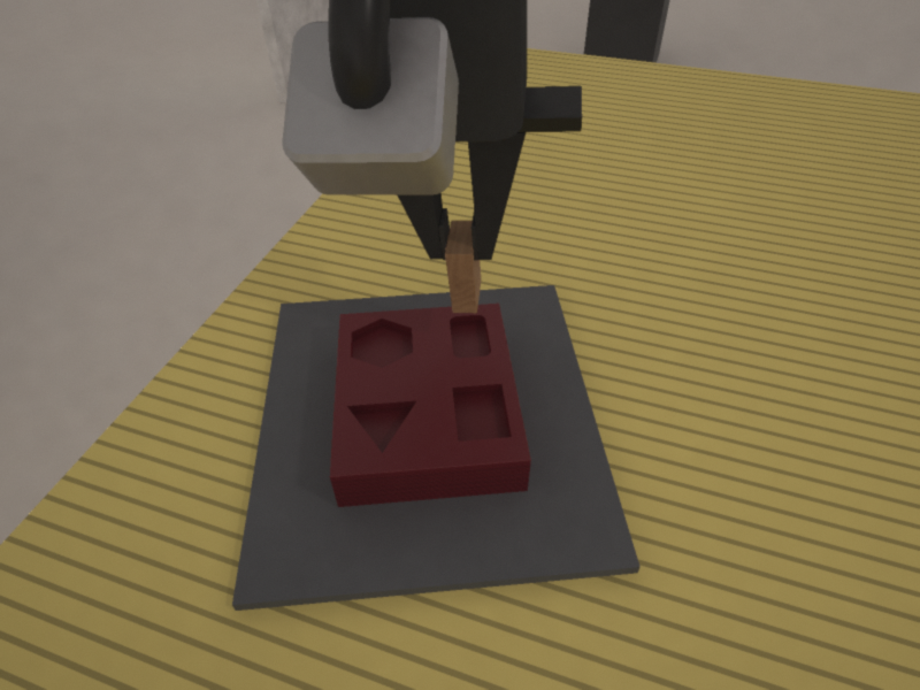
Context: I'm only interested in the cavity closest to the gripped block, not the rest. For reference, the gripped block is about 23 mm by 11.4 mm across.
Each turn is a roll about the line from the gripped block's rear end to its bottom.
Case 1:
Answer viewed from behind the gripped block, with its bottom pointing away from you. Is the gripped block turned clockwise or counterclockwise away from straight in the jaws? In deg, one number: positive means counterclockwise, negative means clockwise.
0

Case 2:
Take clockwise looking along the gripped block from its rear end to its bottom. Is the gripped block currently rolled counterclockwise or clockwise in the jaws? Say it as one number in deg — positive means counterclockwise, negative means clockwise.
0
